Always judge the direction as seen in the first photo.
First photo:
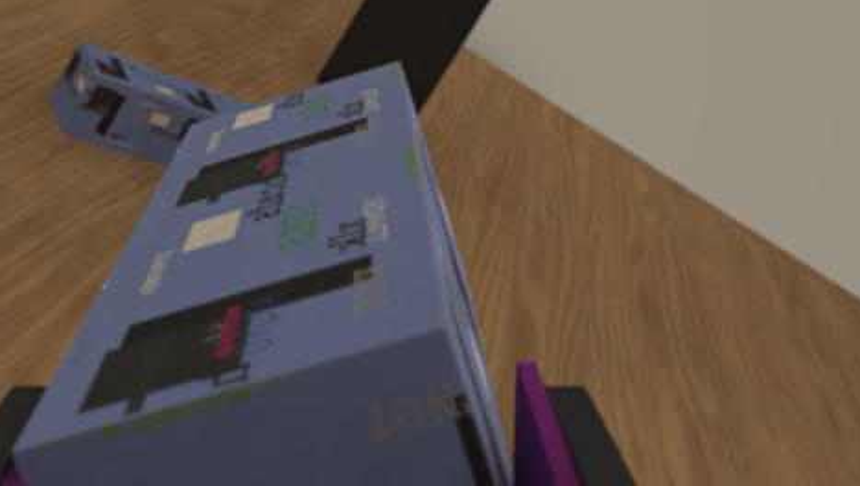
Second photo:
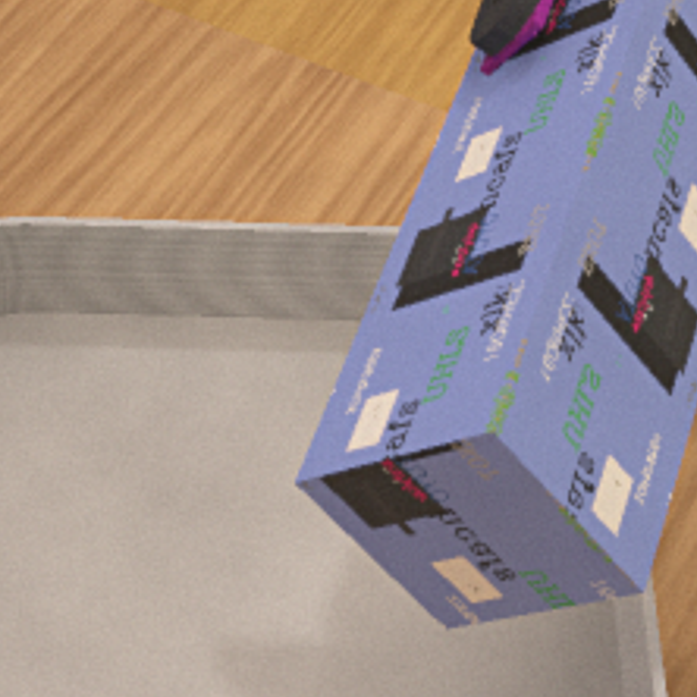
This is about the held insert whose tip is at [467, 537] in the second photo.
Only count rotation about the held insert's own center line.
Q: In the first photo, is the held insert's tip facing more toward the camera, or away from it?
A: away

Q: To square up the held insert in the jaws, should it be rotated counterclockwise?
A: no
